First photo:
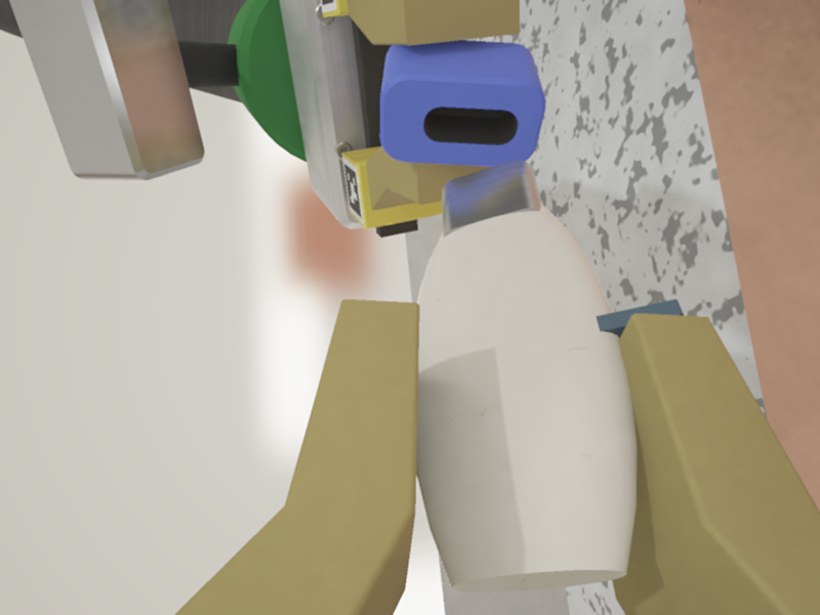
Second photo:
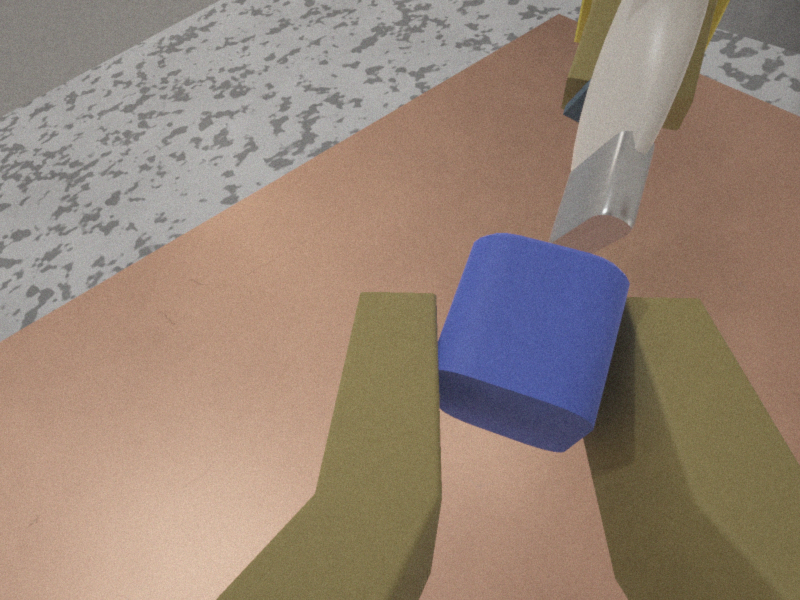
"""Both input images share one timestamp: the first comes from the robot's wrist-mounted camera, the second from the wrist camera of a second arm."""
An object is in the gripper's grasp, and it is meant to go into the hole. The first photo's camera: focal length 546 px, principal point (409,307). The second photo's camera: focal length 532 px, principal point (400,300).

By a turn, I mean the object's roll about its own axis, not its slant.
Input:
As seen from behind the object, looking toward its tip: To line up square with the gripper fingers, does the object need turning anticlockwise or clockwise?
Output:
clockwise
